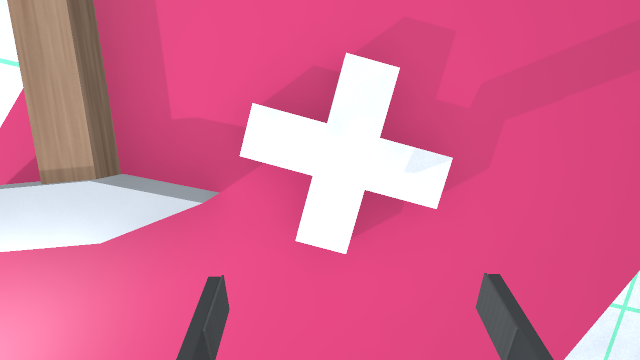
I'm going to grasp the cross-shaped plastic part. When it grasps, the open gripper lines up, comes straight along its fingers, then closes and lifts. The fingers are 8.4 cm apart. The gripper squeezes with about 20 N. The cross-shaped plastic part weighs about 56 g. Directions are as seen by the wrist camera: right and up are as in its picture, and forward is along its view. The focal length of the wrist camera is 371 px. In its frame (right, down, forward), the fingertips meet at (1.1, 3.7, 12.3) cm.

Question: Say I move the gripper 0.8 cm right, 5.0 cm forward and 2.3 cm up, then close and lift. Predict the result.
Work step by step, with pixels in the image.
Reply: Open fingertips: (270, 211) and (450, 210)
Their height above the table: 1.0 cm
Way in: clear.
The fingers overlap it by 1.1 cm from their tips.
Width at the pads: 6.4 cm
Once gripped, the pads press on it about 15° from head-on.
Weight: about 56 g
Center of mass: (344, 155)
The pads can hold that.
Answer: It's held firmly, and lifts cleanly.

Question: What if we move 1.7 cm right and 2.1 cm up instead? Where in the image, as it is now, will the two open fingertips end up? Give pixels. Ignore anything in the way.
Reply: (276, 228) and (529, 226)

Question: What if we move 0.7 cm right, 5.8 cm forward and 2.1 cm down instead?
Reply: (270, 299) and (442, 298)

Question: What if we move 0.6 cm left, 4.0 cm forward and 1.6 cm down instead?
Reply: (237, 301) and (427, 299)

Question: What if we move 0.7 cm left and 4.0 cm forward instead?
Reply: (232, 265) and (423, 263)

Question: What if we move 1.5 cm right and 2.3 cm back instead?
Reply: (261, 318) and (571, 315)

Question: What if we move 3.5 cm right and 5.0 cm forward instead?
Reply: (329, 259) and (508, 258)

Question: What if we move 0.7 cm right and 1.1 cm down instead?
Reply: (247, 326) and (500, 325)
